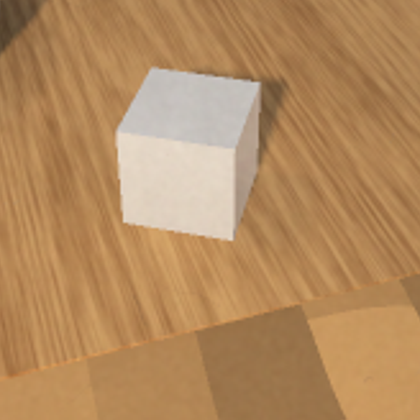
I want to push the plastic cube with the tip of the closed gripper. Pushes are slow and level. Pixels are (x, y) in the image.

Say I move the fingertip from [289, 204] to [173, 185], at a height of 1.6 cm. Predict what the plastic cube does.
It slides, and turns clockwise by about 50° (seen from above).
